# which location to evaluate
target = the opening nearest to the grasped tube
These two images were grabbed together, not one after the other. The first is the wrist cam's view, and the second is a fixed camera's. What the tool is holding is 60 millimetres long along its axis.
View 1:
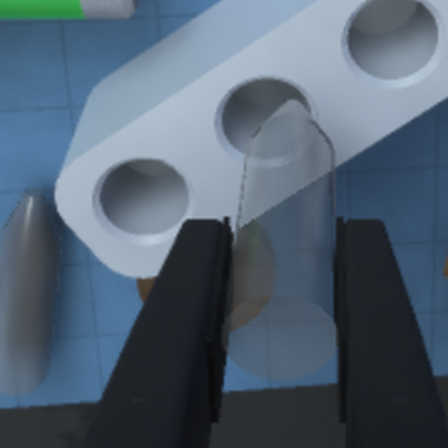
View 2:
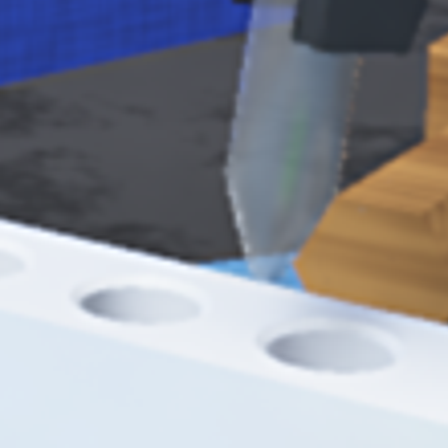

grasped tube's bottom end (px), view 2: [264, 277]
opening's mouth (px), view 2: [329, 345]
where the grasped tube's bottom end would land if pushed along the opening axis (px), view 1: [290, 85]
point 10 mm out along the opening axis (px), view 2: [331, 285]
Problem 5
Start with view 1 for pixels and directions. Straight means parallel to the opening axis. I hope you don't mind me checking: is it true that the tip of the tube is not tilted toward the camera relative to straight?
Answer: No
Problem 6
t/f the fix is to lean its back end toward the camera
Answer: true
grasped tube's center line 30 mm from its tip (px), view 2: [295, 100]
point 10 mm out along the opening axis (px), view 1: [267, 146]
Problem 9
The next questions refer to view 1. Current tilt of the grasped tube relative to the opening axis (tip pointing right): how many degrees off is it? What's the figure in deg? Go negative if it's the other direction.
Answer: 5
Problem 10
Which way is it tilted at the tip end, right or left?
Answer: right
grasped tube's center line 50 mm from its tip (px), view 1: [282, 288]
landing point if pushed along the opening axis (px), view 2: [262, 340]
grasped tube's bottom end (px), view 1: [292, 108]
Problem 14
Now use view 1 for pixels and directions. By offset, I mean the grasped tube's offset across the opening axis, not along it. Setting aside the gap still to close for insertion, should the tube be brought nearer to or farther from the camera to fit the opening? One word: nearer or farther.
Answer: farther
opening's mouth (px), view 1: [266, 122]
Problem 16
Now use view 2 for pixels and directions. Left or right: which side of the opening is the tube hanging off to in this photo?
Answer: left
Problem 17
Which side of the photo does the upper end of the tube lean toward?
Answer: The right.
